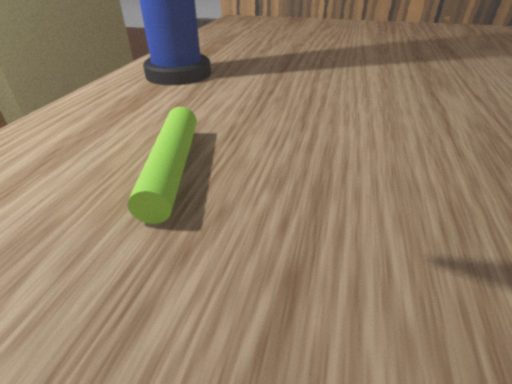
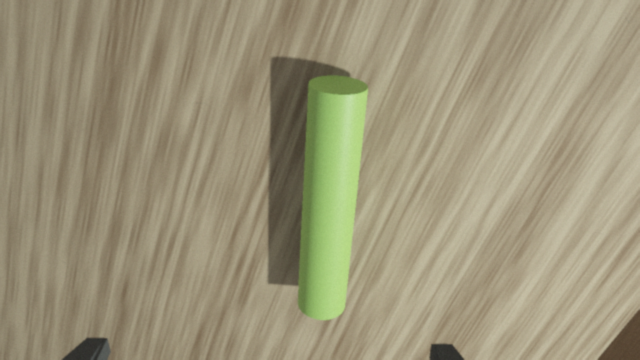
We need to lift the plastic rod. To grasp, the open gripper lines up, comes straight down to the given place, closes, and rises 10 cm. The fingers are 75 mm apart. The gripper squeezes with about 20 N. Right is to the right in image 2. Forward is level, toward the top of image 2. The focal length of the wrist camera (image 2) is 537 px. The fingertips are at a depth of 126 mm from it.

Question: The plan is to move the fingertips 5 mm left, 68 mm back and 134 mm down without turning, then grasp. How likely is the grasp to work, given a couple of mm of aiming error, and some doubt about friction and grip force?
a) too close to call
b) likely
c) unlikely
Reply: a

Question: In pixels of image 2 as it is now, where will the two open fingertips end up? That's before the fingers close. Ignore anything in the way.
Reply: (217, 247) and (363, 249)
